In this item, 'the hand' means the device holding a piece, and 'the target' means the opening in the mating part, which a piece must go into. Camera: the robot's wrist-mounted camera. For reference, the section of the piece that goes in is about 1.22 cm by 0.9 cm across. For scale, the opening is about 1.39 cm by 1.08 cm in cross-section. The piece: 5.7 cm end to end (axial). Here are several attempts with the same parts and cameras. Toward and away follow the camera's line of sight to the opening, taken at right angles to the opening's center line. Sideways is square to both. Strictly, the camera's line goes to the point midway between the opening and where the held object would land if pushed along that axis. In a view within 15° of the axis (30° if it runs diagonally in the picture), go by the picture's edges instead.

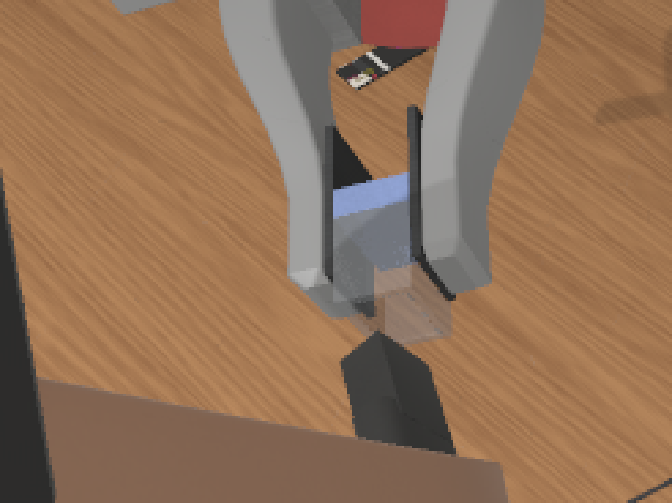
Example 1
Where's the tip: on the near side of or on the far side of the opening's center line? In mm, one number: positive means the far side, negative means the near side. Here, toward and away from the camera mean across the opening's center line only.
-4
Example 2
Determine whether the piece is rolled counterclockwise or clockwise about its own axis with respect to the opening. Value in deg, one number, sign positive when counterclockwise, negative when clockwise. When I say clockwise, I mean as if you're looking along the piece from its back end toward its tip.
16
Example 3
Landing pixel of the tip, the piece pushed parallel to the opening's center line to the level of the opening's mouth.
(383, 308)

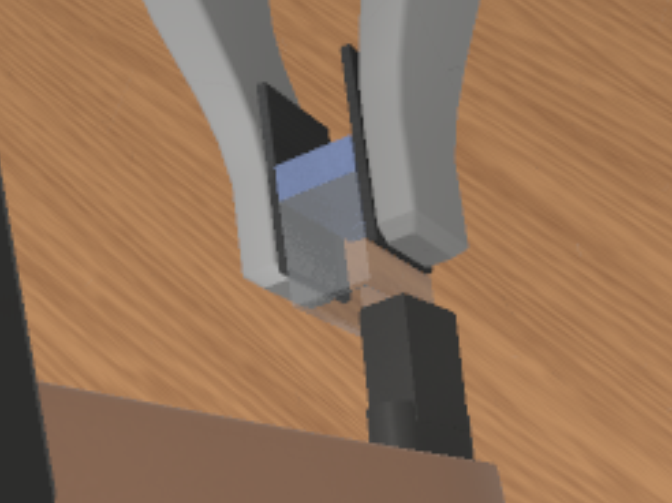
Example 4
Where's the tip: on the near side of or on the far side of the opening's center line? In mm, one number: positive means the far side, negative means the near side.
-5
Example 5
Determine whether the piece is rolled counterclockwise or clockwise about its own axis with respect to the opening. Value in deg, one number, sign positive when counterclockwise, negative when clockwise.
7
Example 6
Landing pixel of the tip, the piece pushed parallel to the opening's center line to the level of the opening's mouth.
(405, 293)

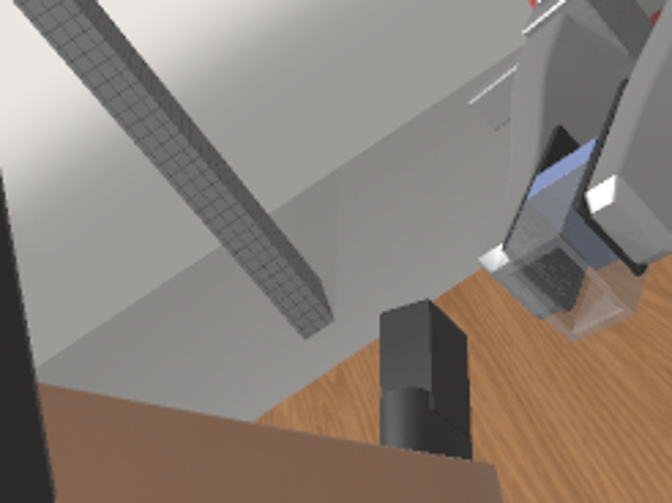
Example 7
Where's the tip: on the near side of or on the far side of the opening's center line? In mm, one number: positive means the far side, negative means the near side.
17
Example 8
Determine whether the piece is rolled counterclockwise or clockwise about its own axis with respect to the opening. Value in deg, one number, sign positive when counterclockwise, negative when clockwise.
-22
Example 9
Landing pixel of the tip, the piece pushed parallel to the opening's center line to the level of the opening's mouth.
(431, 307)

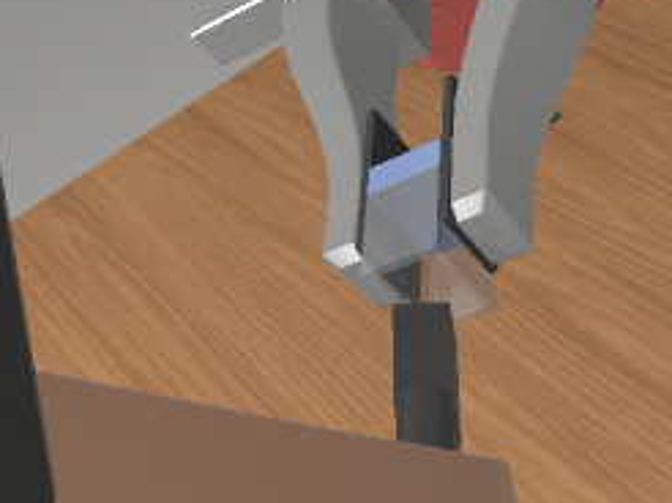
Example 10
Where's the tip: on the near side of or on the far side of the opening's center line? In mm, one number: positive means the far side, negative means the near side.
0
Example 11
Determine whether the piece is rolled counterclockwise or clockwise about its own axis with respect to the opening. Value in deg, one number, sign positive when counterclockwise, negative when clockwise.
-29
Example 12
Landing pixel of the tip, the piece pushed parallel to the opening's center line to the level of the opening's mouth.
(427, 293)

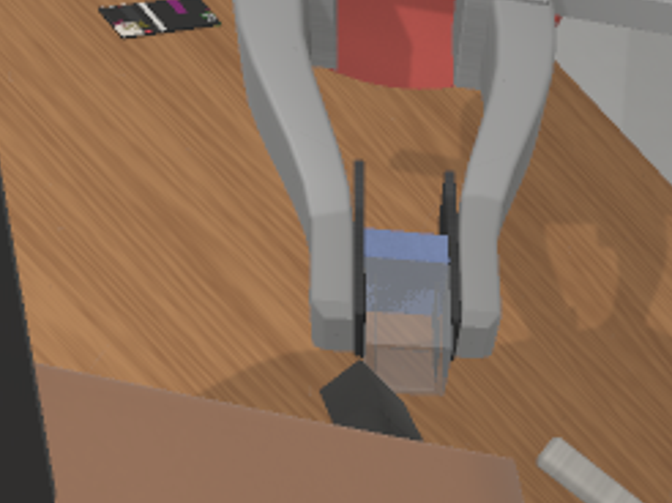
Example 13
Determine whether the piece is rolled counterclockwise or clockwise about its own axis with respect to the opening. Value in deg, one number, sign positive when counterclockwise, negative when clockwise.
36
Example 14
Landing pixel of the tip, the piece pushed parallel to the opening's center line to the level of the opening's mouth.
(361, 369)

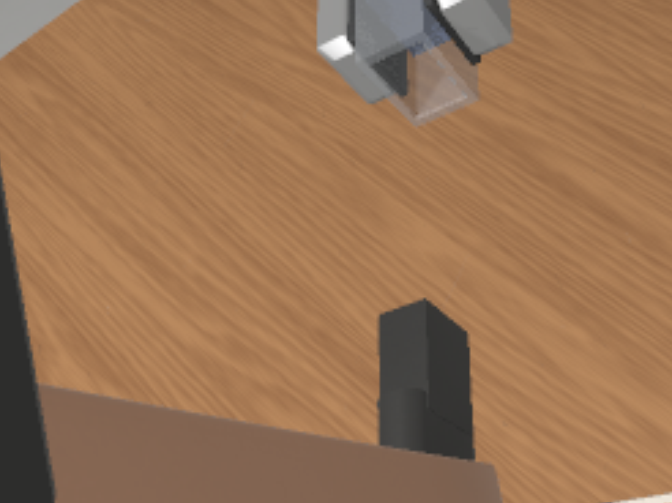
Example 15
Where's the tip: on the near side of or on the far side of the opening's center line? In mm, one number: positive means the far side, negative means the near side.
0
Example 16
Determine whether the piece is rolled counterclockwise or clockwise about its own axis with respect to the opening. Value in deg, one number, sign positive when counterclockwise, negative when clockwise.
0
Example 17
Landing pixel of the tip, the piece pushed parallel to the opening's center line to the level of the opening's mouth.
(418, 81)
